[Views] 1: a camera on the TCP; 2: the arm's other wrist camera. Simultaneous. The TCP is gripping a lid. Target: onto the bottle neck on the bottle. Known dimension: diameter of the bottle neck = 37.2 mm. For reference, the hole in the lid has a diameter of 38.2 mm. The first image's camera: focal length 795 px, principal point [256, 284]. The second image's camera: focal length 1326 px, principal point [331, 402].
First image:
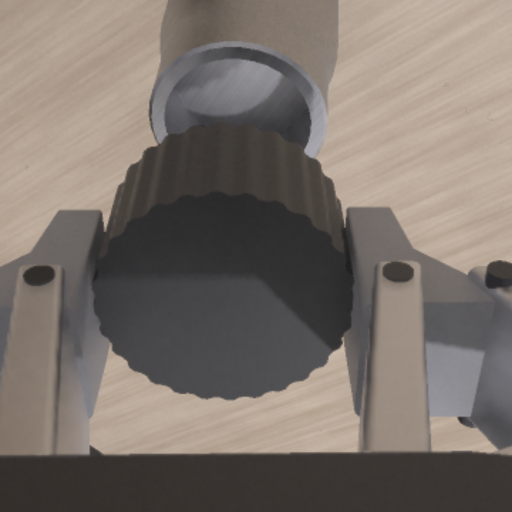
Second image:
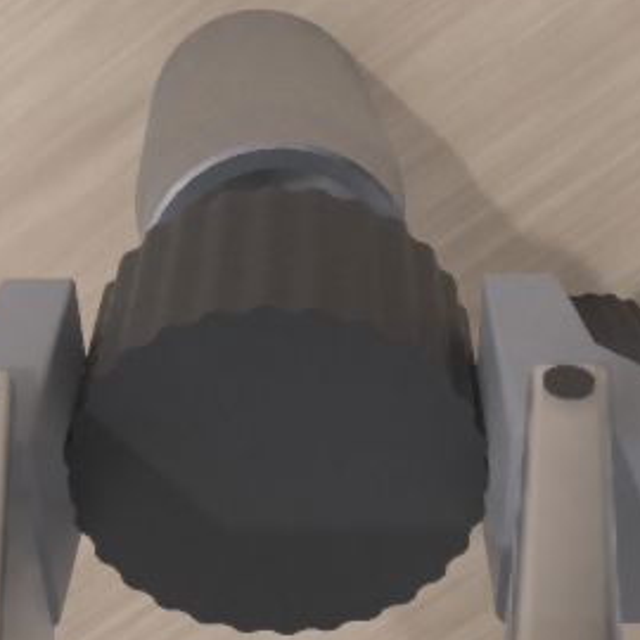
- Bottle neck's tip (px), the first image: [237, 124]
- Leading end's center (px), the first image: [227, 228]
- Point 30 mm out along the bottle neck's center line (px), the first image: [223, 222]
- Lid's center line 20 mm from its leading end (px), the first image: [224, 294]
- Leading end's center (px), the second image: [283, 353]
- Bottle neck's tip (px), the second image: [279, 279]
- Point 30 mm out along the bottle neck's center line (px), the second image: [290, 375]
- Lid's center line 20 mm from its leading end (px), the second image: [278, 465]
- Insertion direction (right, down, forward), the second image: [-0.08, -0.44, 0.89]
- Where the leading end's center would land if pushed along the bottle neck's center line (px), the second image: [273, 263]
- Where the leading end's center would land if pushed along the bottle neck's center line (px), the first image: [241, 133]

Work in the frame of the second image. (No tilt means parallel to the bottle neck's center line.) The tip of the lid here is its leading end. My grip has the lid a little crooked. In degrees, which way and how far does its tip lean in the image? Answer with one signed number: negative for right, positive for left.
-5°

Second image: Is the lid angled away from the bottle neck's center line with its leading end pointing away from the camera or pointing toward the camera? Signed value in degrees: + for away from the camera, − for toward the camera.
-10

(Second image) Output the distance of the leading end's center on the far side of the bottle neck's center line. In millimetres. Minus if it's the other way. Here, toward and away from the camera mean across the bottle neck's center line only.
-2.3

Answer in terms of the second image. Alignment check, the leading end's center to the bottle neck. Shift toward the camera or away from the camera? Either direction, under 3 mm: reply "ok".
ok

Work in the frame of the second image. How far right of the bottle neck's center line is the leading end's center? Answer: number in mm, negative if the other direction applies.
-0.5
